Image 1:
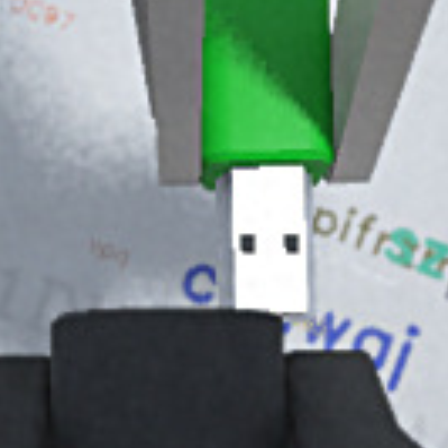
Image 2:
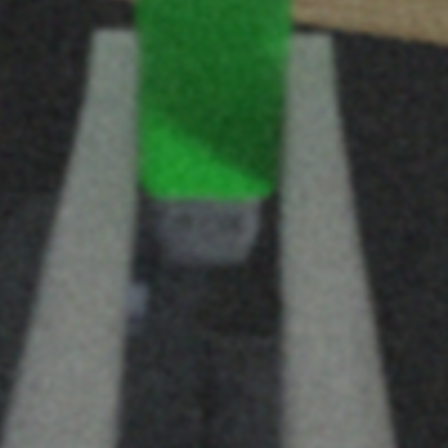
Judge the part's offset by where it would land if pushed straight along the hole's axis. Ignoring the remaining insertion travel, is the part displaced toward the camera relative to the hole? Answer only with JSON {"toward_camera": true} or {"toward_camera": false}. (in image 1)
{"toward_camera": false}
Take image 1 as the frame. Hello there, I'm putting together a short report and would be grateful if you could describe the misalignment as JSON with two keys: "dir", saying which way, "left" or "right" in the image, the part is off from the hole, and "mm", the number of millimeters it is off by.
{"dir": "right", "mm": 7.6}
